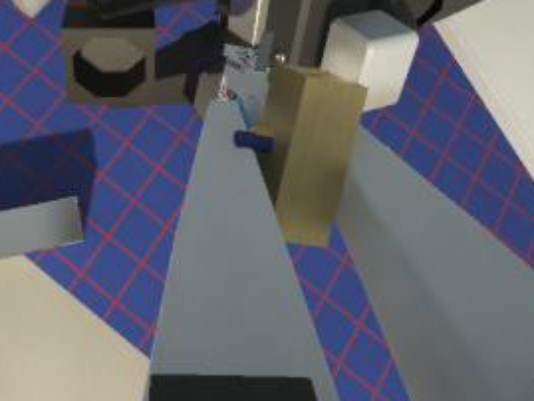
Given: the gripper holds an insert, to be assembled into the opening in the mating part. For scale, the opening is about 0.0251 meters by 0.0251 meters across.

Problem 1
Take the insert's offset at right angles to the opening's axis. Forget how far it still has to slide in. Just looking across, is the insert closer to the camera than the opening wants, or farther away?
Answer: farther away
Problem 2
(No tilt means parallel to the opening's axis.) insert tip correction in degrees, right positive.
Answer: 7.1
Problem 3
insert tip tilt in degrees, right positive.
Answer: -7.1
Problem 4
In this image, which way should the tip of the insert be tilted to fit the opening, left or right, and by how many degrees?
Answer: Right, 7.1 degrees
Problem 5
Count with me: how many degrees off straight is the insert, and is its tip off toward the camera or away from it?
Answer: 23.2 degrees, away from the camera.
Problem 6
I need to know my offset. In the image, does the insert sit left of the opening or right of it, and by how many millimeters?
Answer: Right of it, 36.8 mm
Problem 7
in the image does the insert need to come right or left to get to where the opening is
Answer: left
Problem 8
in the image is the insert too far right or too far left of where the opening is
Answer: too far right
